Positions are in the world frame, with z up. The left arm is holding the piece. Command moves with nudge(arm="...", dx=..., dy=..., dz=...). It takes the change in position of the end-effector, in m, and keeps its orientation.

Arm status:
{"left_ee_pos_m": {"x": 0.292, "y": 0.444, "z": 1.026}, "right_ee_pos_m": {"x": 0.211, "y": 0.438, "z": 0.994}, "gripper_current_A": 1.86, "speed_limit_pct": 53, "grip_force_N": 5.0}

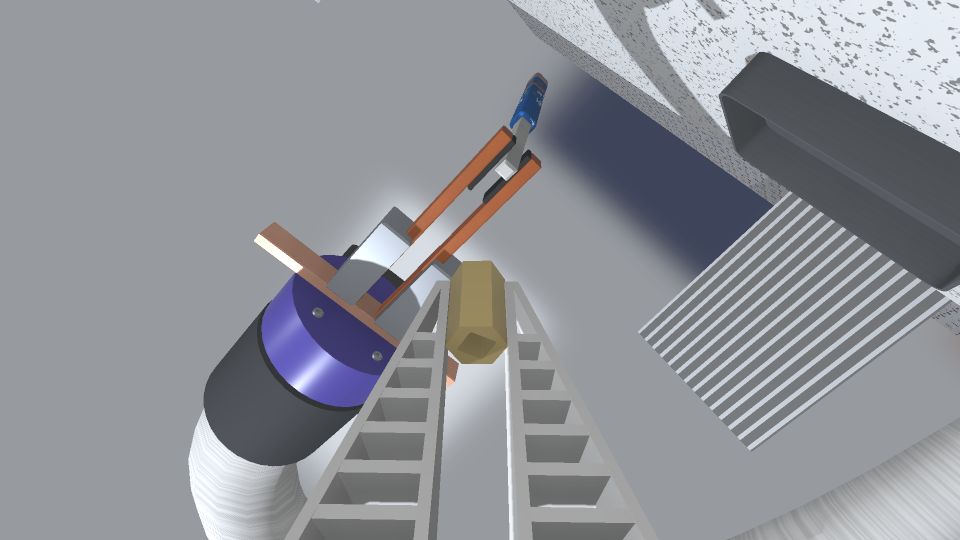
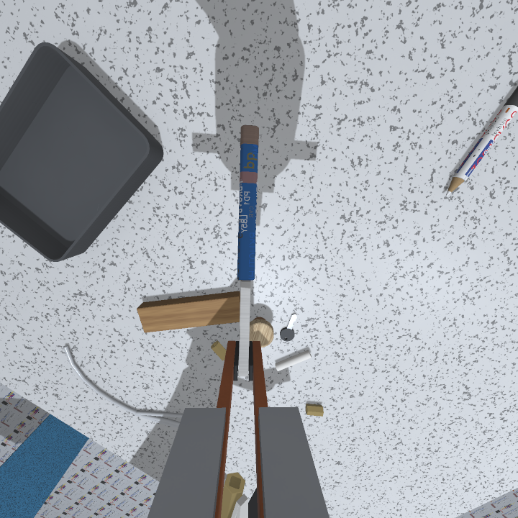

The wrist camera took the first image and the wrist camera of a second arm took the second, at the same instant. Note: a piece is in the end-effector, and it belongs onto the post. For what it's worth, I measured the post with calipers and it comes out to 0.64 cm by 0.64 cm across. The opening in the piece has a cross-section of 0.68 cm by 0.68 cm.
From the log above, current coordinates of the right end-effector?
{"x": 0.211, "y": 0.438, "z": 0.994}
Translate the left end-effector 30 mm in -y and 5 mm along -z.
nudge(arm="left", dx=0.000, dy=-0.030, dz=-0.005)
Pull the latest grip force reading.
5.0 N
